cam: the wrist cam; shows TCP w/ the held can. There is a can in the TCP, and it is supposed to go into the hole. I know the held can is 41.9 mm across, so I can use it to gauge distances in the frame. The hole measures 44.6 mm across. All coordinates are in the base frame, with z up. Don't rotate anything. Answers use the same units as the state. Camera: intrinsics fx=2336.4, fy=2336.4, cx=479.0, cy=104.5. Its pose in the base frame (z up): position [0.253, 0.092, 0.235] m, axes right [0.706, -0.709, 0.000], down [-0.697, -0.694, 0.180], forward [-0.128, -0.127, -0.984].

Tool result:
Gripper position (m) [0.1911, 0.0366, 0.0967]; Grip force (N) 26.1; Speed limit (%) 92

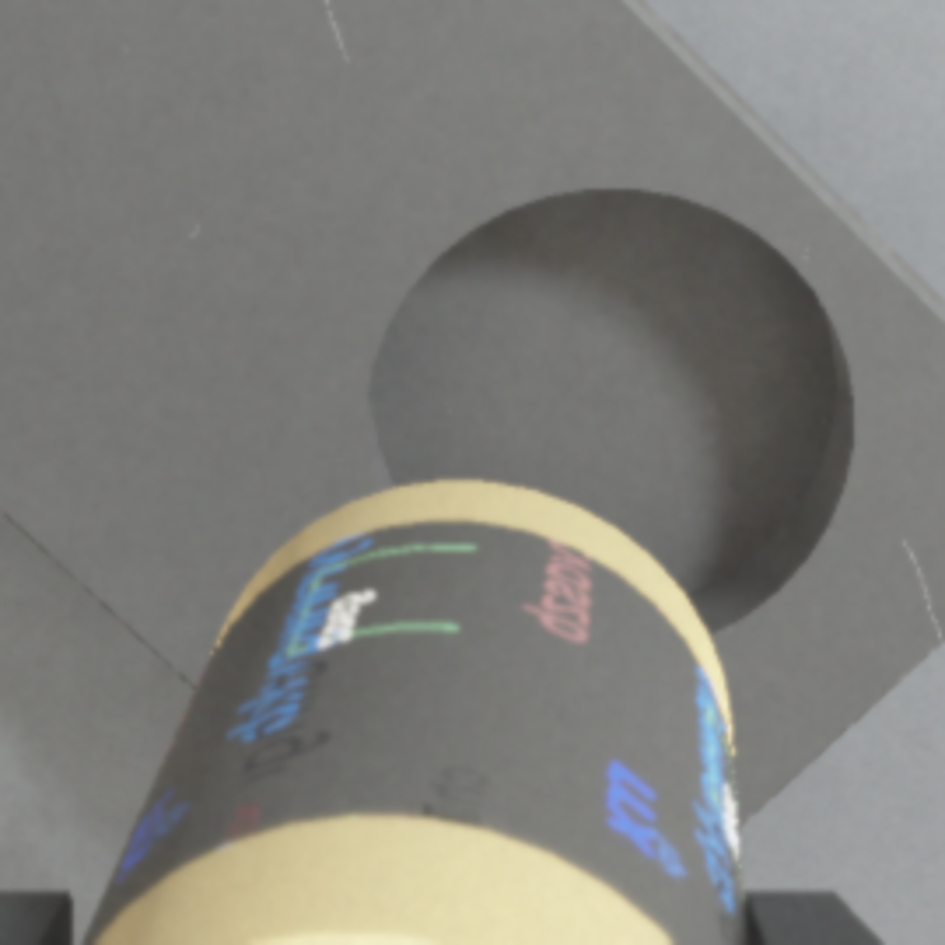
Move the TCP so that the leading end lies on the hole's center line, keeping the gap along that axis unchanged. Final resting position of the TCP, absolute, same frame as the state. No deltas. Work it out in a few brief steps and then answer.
Now at [0.1911, 0.0366, 0.0967]
Move by [0.0200, 0.0017, 0.0000]
x: 0.1911 + 0.0200 = 0.2111
y: 0.0366 + 0.0017 = 0.0383
z: 0.0967 + 0.0000 = 0.0967
Answer: [0.2111, 0.0383, 0.0967]
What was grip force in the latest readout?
26.1 N
